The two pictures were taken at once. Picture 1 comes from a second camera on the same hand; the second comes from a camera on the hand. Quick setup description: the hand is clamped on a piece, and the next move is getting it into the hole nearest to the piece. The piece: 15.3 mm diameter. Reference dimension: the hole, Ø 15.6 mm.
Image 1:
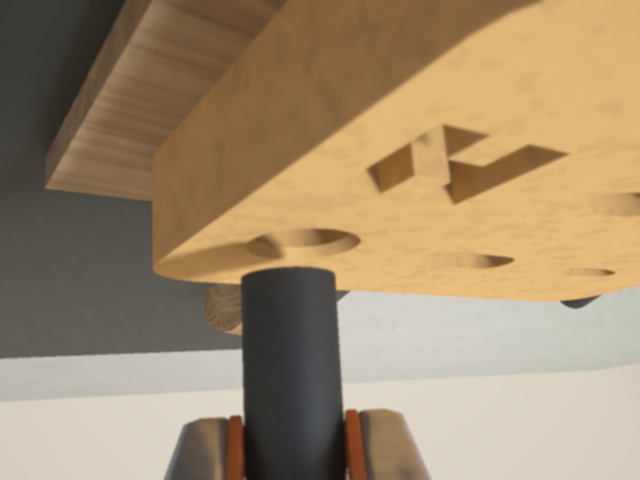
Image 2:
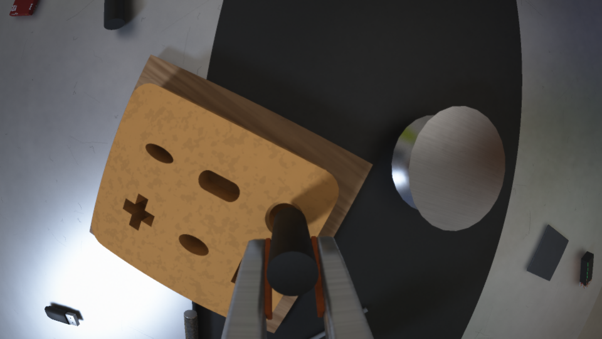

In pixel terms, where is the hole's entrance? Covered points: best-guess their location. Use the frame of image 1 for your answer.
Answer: [303, 245]
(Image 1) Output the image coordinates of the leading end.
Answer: [288, 277]
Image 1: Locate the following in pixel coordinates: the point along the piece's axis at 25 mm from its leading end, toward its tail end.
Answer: [294, 439]
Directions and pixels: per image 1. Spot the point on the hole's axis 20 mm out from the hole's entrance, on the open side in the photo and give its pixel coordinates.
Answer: [310, 368]
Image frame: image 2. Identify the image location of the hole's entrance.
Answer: [284, 219]
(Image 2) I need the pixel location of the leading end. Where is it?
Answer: [290, 223]
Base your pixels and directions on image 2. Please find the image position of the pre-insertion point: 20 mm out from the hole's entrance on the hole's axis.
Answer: [283, 233]
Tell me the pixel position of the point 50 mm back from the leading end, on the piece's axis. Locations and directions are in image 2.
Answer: [292, 274]
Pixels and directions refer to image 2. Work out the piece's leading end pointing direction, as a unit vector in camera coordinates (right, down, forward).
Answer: [-0.05, -0.11, 0.99]
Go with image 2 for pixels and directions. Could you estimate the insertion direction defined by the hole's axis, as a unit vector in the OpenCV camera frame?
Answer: [-0.04, -0.11, 0.99]
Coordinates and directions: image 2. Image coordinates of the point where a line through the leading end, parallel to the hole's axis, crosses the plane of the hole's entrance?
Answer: [290, 219]
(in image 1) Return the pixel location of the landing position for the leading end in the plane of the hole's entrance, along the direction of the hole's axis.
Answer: [286, 245]
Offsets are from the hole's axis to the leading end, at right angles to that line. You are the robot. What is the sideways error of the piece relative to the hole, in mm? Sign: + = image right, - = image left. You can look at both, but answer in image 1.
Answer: -3 mm
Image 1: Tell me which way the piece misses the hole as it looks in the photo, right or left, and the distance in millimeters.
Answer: Left, 3 millimeters
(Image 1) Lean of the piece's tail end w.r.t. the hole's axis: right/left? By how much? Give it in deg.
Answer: Left, 1°
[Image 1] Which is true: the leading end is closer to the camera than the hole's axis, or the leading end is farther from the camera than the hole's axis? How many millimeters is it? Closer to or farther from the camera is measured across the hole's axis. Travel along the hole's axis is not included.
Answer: 0 mm
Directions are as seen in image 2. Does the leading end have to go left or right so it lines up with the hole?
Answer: Left
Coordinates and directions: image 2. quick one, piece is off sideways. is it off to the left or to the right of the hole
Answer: to the right
